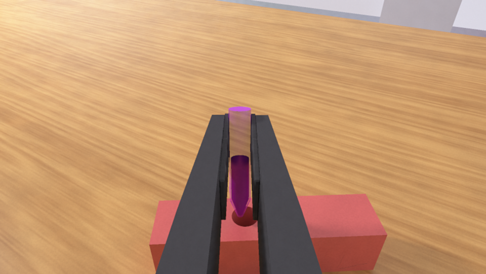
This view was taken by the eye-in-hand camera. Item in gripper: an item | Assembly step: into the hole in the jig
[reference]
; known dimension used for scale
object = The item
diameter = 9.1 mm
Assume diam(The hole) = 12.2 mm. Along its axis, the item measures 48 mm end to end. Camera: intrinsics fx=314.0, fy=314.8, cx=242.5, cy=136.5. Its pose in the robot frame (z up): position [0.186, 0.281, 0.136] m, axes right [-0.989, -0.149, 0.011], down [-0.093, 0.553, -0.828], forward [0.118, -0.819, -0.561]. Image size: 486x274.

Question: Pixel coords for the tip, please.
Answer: (240, 216)
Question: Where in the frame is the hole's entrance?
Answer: (245, 216)
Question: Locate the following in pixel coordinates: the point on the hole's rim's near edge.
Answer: (244, 226)
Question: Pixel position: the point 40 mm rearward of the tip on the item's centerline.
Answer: (239, 129)
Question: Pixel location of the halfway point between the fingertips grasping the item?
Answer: (239, 131)
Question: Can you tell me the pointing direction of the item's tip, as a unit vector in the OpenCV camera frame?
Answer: [0.00, 0.96, 0.29]
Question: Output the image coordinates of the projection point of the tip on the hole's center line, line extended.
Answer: (245, 211)
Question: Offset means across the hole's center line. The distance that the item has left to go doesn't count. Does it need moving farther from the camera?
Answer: Yes.
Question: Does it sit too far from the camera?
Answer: No.
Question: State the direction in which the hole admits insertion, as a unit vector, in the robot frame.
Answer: [0.00, 0.00, -1.00]
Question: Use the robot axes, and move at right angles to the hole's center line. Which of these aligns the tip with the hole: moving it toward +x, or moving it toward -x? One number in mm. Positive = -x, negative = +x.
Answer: +1.8
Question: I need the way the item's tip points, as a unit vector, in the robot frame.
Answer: [-0.05, 0.29, -0.96]
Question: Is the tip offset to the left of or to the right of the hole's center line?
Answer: left
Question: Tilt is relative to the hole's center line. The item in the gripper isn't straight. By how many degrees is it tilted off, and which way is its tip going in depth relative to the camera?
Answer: 17°, tip toward the camera
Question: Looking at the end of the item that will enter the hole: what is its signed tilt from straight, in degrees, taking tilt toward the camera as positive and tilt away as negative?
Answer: 17°
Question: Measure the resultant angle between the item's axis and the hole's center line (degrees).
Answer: 17°
